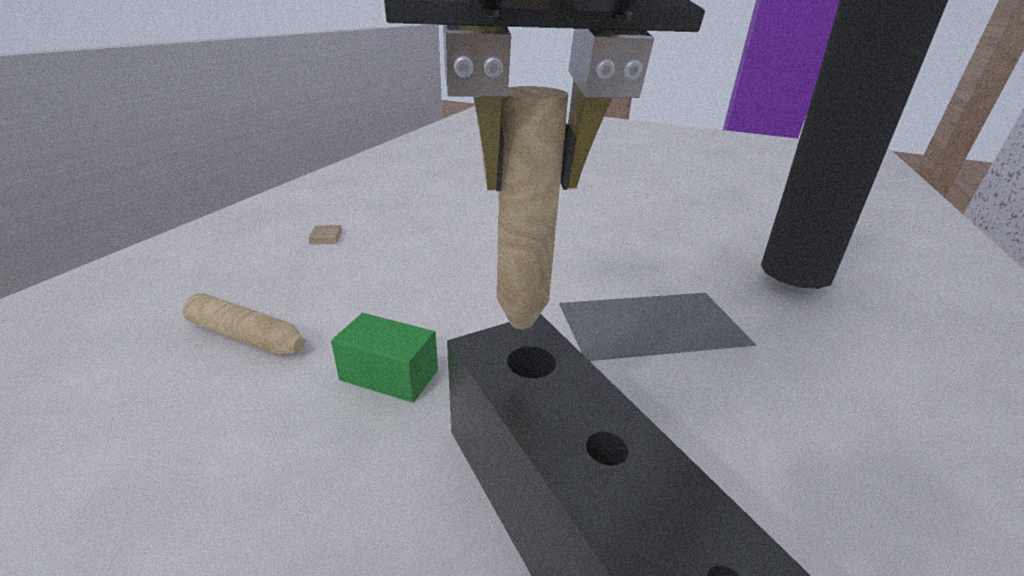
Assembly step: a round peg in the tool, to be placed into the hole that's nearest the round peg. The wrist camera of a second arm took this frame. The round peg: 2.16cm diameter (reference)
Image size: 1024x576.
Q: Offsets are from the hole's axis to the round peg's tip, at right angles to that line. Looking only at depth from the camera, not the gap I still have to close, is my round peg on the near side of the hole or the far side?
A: It's on the near side.

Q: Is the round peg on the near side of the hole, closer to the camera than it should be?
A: Yes

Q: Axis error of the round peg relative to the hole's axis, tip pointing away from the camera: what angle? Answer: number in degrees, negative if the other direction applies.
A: 1

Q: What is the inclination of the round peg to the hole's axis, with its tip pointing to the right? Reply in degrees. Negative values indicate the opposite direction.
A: 0

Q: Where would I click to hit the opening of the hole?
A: (531, 361)

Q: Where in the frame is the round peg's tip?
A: (521, 322)

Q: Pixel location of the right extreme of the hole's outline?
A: (555, 363)

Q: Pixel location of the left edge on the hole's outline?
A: (506, 360)

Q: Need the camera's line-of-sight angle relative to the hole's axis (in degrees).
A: 50 degrees

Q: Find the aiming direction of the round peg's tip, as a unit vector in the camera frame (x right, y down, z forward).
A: [-0.04, 0.84, 0.54]

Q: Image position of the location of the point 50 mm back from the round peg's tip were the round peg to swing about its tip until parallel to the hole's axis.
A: (527, 211)

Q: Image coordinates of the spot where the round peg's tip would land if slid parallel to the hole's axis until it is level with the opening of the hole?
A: (519, 363)
